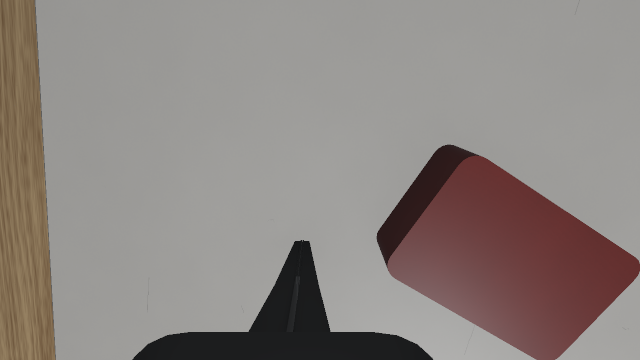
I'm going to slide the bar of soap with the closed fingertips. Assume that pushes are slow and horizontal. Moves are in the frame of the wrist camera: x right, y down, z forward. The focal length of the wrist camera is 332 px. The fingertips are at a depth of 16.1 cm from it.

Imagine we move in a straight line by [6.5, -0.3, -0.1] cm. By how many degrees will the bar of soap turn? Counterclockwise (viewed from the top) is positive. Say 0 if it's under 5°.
0
